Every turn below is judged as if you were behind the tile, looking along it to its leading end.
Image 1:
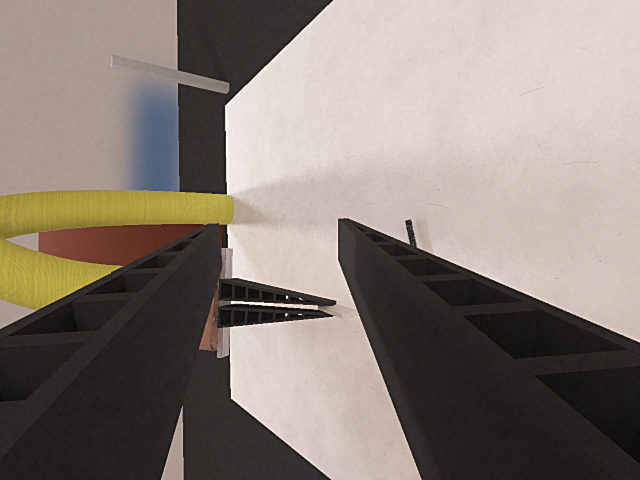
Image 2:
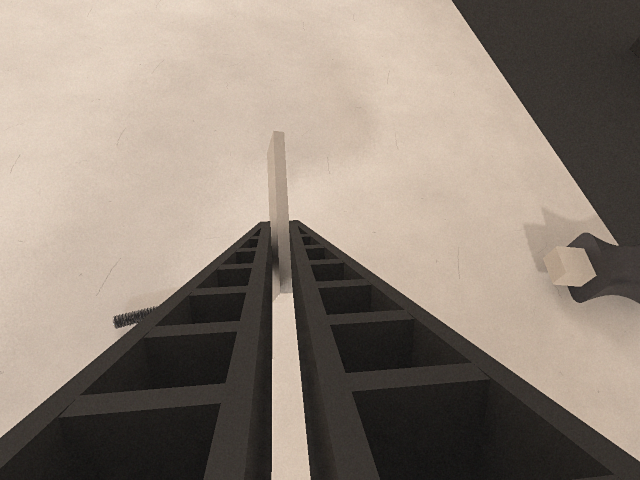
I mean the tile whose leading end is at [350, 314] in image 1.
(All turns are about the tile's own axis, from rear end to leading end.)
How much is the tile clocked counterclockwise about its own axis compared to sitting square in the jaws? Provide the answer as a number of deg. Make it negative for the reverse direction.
-12

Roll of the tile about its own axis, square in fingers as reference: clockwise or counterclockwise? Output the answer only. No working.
Clockwise
